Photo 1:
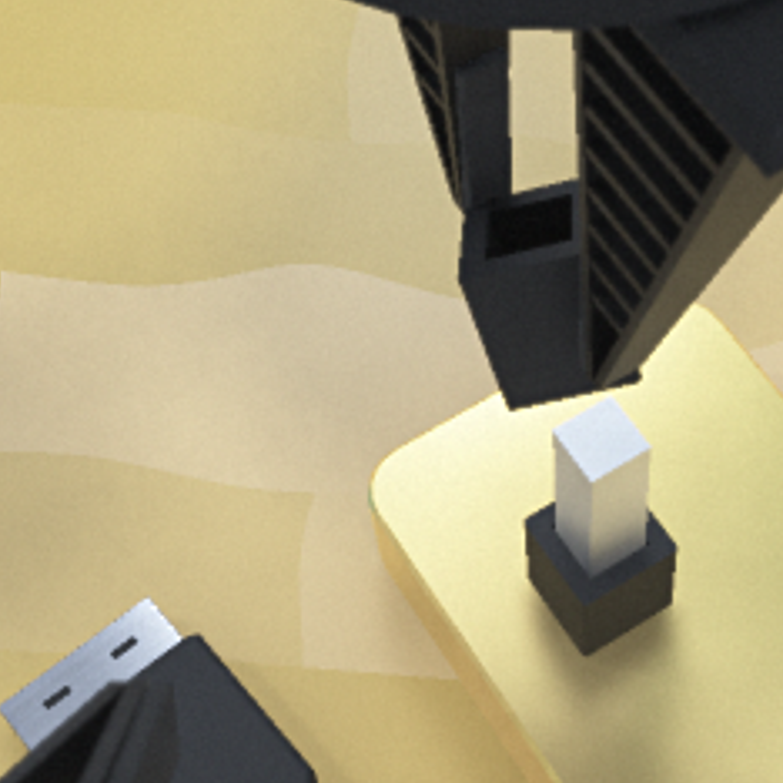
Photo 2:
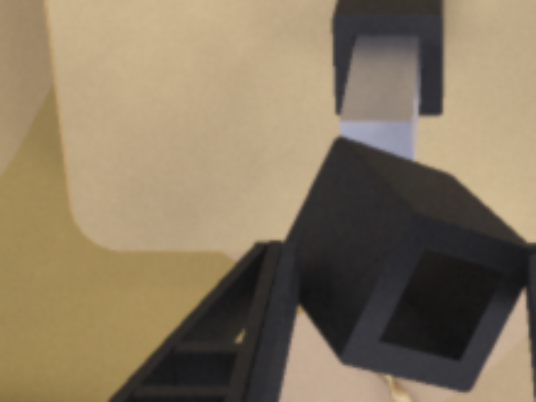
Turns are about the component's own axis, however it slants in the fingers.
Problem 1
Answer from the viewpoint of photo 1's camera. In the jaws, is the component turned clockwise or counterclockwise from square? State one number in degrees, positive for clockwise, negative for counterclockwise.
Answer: 30
